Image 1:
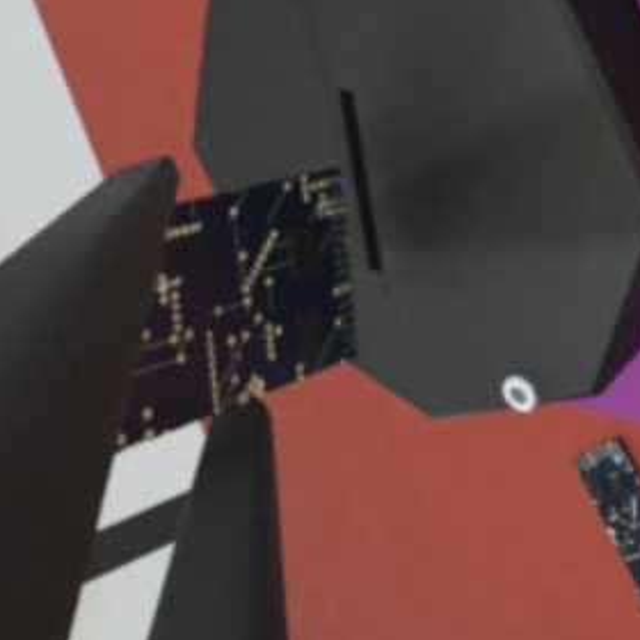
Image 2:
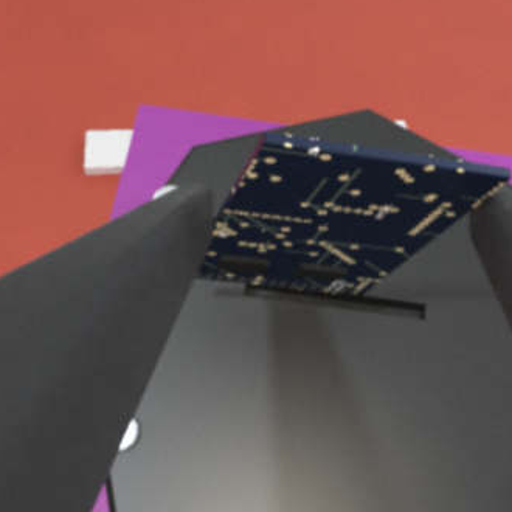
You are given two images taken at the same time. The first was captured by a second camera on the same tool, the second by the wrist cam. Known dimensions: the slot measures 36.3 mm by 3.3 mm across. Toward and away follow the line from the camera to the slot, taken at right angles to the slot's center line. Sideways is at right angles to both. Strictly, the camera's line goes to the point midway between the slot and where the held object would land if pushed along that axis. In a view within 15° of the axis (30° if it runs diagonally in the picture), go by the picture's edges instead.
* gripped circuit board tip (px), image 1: (346, 262)
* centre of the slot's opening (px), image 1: (361, 182)
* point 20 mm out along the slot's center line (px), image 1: (291, 228)
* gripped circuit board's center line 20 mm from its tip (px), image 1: (269, 286)
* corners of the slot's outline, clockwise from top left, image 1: (338, 89), (352, 90), (383, 272), (369, 269)
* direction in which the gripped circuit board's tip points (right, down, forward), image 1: [0.64, -0.10, 0.76]
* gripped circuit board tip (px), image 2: (276, 282)
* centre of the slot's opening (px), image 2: (335, 299)
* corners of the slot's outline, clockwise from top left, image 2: (246, 279), (425, 303), (424, 320), (243, 295)
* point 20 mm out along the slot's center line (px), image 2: (344, 269)
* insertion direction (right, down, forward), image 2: [-0.08, 0.46, 0.88]
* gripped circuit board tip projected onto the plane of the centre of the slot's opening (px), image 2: (275, 295)
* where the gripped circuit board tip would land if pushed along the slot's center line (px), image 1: (374, 241)

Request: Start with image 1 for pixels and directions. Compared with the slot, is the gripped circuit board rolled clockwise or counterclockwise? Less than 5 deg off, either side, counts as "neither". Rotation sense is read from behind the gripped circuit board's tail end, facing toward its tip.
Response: counterclockwise

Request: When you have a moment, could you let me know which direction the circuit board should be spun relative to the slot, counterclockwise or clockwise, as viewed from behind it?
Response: Clockwise

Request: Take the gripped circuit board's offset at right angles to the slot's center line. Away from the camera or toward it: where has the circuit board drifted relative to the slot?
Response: Away from it

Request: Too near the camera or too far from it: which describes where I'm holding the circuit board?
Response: Too far from it.

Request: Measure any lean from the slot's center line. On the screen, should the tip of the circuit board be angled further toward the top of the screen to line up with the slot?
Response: Yes

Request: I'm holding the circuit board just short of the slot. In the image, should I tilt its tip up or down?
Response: Up

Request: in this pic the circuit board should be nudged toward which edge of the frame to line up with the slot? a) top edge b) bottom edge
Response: a
